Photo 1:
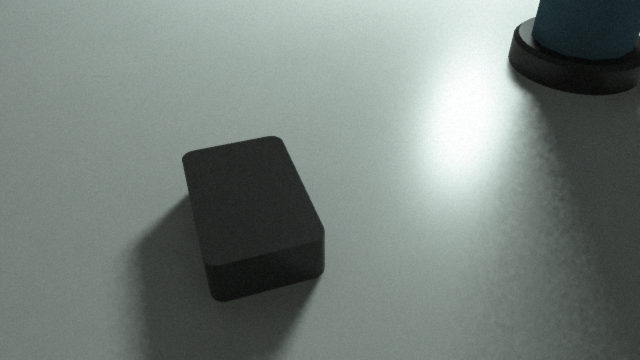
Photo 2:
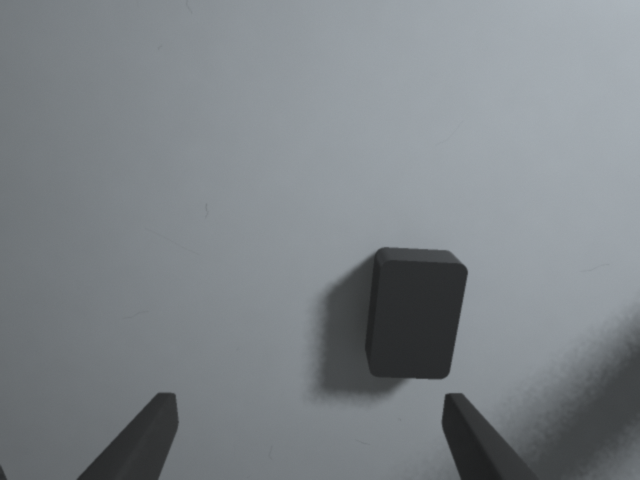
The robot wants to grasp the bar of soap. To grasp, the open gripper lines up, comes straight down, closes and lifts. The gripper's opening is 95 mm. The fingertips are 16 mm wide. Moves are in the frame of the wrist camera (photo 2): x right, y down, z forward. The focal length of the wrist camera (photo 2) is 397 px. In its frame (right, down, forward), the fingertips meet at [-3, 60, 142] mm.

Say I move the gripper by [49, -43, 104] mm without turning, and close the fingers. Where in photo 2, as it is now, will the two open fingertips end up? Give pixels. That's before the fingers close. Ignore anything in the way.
[317, 267] and [470, 269]

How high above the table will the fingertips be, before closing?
6 mm

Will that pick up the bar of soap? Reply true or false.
true

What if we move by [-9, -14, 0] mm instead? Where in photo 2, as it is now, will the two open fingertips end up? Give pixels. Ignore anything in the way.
[152, 370] and [418, 371]

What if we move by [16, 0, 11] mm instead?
[230, 396] and [476, 396]
